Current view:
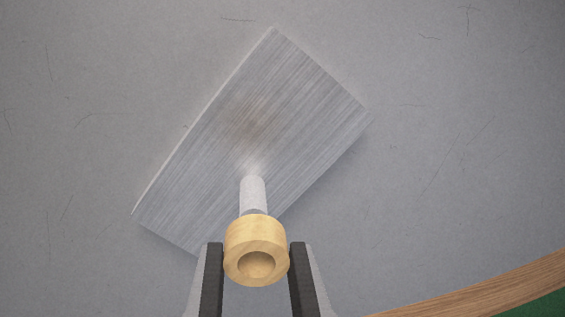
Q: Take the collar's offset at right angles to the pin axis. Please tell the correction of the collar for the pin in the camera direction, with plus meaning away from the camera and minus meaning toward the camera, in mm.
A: +4 mm
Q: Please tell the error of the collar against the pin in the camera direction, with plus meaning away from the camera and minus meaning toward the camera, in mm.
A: -4 mm
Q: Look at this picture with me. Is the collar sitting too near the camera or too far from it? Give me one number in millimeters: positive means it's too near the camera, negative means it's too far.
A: +4 mm
